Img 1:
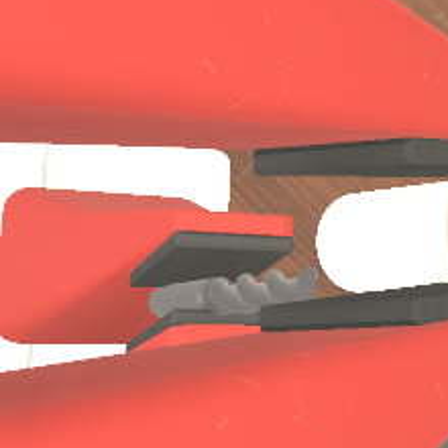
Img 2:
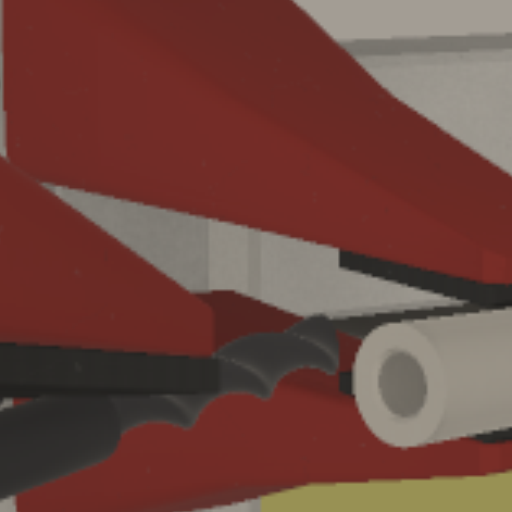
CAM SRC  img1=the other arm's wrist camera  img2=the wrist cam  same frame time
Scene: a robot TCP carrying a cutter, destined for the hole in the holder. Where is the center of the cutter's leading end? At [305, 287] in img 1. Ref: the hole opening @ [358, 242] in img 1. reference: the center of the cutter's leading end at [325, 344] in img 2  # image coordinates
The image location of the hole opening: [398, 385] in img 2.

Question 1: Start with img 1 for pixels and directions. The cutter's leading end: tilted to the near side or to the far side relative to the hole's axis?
Near side
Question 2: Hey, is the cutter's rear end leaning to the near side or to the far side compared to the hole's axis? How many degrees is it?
Far side, 22°
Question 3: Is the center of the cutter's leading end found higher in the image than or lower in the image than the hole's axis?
Lower
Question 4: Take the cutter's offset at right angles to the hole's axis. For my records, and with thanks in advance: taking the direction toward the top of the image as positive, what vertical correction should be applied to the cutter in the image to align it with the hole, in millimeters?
+3.9 mm
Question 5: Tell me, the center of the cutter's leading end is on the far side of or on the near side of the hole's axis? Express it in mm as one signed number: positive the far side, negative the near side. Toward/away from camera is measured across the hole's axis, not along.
-0.4
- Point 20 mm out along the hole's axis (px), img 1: [225, 257]
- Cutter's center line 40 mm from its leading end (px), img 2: [38, 441]
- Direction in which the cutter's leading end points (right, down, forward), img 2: [0.19, -0.15, 0.97]
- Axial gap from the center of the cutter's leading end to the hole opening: 7.7 mm
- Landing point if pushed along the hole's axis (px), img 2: [397, 334]
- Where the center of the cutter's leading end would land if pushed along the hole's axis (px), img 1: [358, 282]
